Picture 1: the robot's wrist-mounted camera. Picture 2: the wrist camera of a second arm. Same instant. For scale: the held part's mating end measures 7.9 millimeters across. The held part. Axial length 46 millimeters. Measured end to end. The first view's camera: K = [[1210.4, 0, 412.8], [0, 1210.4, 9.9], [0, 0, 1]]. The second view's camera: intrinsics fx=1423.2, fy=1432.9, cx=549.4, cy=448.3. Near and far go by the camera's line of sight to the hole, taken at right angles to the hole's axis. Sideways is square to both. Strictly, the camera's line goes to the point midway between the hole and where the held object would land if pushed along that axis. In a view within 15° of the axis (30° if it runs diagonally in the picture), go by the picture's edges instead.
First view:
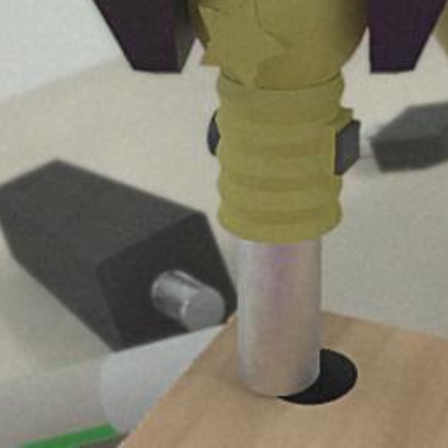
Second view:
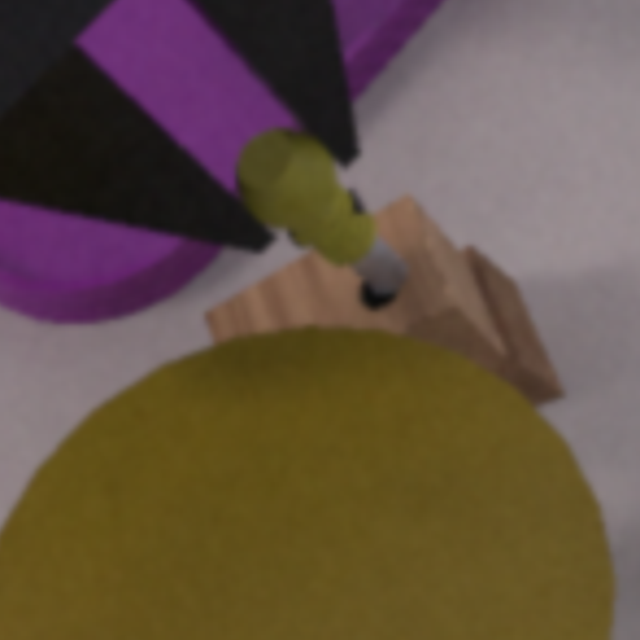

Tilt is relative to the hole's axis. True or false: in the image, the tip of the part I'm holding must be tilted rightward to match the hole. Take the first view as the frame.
True
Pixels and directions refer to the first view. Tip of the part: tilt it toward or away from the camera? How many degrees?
Away, 2°
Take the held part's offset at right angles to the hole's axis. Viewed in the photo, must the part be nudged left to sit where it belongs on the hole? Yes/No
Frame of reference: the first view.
No
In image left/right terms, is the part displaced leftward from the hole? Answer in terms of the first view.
Yes
